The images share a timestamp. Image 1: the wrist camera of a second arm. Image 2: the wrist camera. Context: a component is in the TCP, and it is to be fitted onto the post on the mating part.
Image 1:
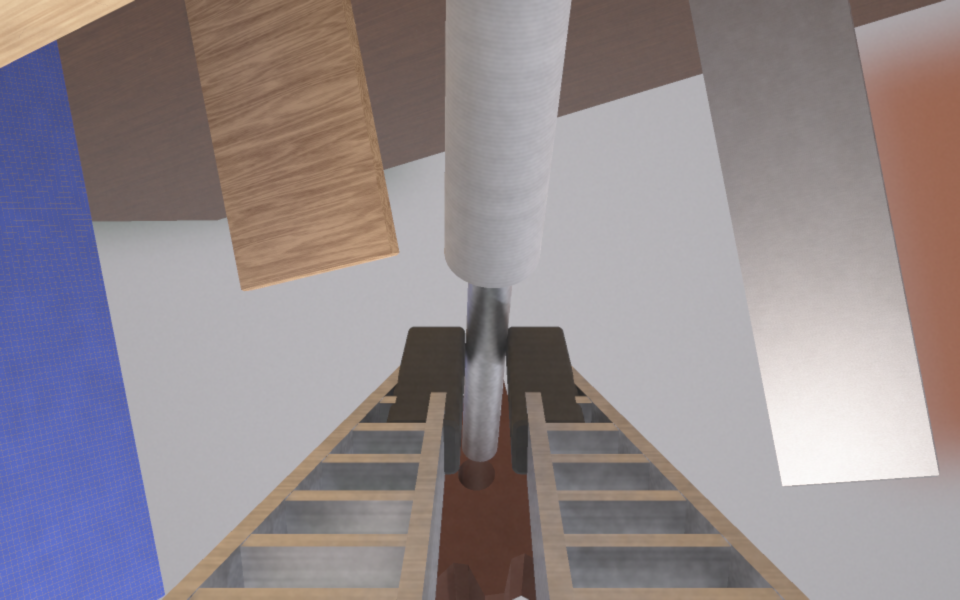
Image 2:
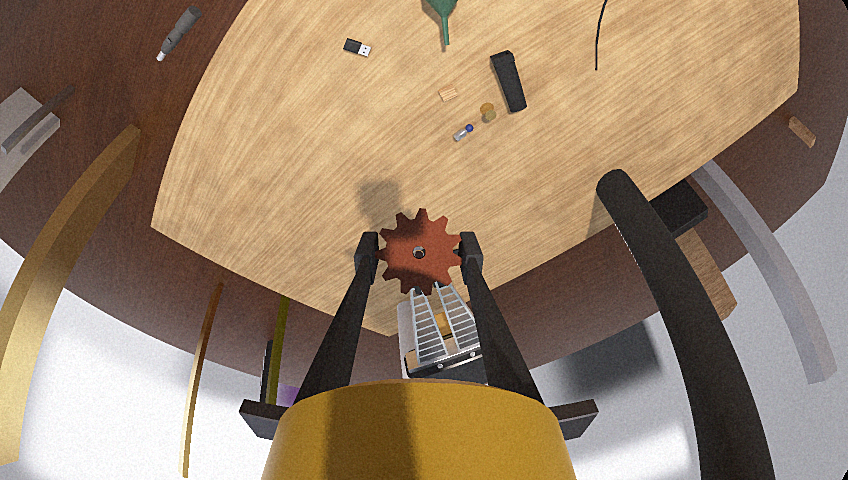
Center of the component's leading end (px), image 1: [476, 473]
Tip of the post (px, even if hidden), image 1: [479, 448]
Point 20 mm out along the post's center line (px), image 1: [476, 500]
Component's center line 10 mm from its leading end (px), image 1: [476, 498]
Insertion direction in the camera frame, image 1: [0.04, -0.65, -0.76]
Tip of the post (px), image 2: [419, 254]
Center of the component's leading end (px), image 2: [419, 251]
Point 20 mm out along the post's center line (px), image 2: [420, 255]
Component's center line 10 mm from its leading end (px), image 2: [419, 252]
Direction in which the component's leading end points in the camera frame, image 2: [0.00, 0.03, 1.00]
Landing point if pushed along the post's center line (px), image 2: [418, 251]
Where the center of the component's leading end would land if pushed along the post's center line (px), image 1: [478, 438]
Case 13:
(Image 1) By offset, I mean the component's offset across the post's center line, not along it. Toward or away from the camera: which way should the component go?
Toward the camera
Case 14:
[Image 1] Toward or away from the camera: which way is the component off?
Away from the camera
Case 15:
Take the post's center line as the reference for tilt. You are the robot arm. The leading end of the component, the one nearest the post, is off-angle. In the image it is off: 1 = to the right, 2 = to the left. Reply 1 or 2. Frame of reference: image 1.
2
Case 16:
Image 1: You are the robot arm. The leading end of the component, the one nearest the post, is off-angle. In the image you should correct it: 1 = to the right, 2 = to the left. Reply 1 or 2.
1
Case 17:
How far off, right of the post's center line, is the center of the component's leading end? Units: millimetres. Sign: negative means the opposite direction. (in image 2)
-0.6
